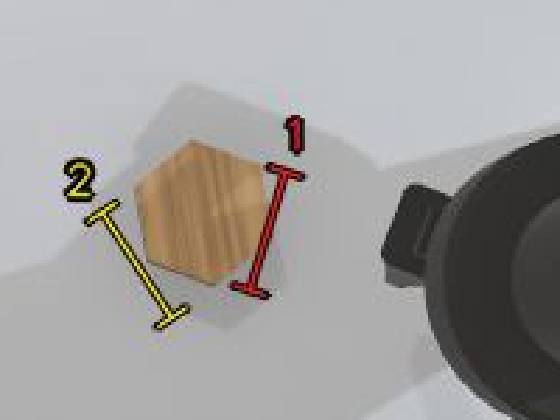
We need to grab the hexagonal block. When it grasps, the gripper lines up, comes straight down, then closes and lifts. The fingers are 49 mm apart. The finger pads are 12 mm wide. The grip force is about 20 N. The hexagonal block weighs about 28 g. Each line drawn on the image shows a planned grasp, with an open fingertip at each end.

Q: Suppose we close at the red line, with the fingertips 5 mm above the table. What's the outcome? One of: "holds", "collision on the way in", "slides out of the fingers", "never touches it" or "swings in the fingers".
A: slides out of the fingers
